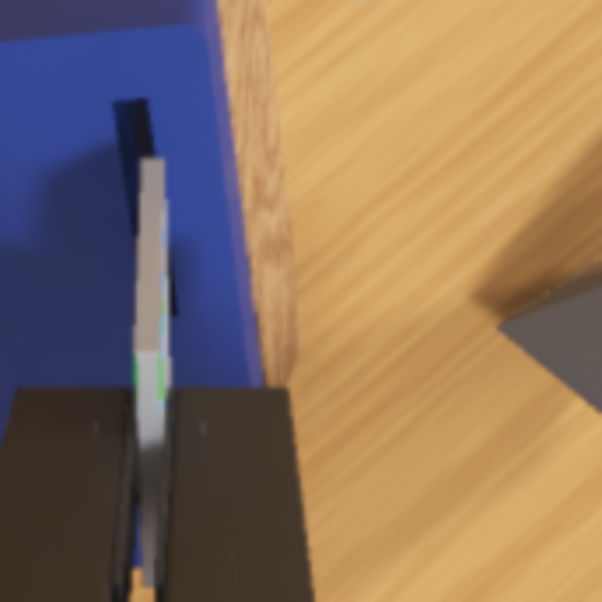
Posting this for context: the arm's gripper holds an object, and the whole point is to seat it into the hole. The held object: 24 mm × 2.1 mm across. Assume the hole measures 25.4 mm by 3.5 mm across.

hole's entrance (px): [146, 212]
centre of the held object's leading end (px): [156, 266]
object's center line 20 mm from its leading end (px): [153, 388]
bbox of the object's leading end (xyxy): [142, 157, 169, 369]
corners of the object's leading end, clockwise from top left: [142, 158], [164, 157], [169, 368], [148, 369]
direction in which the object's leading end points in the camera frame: [-0.03, -0.44, 0.90]
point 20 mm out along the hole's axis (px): [137, 325]
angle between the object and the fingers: 2 degrees
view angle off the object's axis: 32 degrees
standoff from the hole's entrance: 6.6 mm
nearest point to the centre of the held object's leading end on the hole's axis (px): [143, 246]
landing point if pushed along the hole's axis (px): [158, 231]
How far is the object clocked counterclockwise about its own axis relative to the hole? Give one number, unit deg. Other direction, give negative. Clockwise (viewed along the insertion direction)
-6
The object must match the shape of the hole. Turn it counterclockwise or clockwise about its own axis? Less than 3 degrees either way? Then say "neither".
counterclockwise
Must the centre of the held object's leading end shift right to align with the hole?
no
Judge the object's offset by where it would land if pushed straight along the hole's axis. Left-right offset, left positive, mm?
-1.4 mm
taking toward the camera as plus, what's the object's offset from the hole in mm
-2.2 mm
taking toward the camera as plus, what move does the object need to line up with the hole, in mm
+2.2 mm
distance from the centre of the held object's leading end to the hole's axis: 2.6 mm
